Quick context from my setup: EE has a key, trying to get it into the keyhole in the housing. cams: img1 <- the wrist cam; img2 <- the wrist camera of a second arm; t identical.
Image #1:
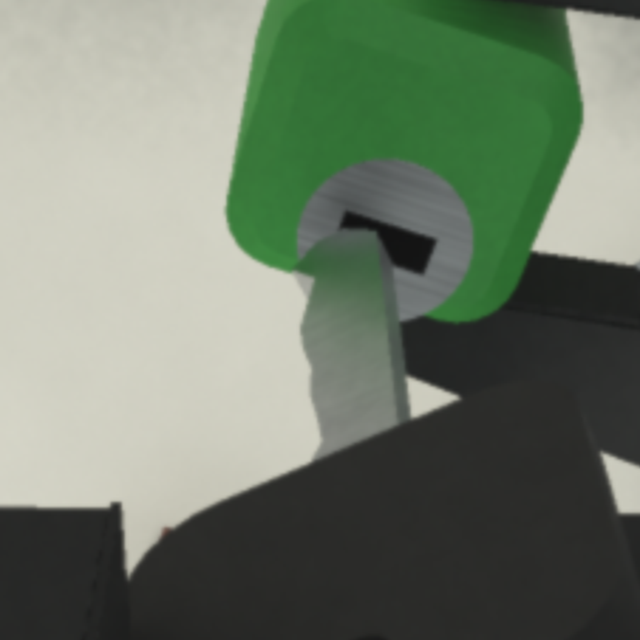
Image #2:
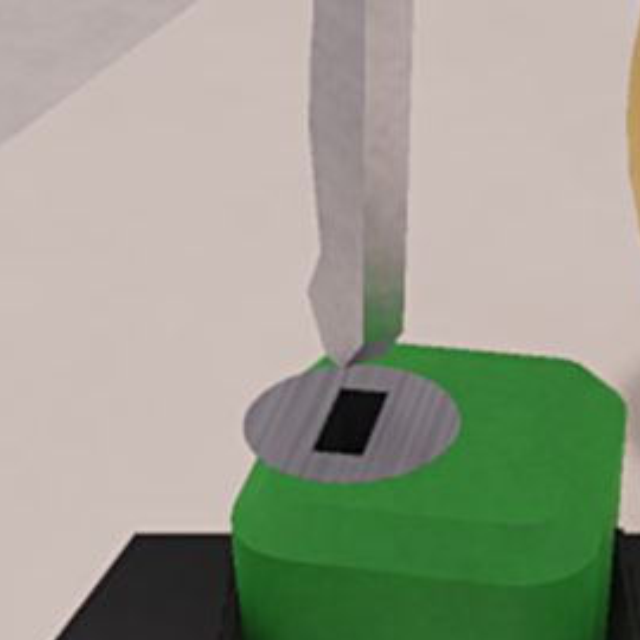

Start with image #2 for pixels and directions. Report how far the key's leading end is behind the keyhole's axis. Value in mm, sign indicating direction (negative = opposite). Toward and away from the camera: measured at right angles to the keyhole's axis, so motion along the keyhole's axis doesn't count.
+3.3
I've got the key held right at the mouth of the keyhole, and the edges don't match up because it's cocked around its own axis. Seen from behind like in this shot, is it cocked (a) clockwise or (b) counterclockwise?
b
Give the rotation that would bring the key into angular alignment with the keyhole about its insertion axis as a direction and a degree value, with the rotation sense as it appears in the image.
clockwise 43 deg
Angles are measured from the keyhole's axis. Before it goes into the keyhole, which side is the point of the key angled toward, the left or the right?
It's angled toward the left.
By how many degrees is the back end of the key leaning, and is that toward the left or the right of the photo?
3°, toward the right.
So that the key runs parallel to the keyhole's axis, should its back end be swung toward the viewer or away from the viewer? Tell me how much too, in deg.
Away, 3 degrees
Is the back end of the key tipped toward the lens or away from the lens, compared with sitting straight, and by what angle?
Toward the lens, 3°
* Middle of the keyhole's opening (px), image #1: x=384, y=242
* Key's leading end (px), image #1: x=339, y=251
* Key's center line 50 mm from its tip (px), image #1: x=365, y=634
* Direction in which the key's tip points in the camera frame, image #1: [-0.01, -0.57, 0.82]
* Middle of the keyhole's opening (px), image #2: x=351, y=421
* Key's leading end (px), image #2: x=353, y=354
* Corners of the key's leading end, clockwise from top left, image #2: x=324, y=352, x=364, y=340, x=382, y=356, x=341, y=369
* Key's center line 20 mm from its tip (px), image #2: x=355, y=18
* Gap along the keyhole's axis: 2.6 mm
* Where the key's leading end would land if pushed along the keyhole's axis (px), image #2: x=355, y=392
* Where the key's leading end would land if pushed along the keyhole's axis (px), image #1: x=340, y=236
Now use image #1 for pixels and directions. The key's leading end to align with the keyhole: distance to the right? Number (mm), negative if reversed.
+3.3
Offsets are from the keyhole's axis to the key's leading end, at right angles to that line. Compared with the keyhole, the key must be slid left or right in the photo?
Right
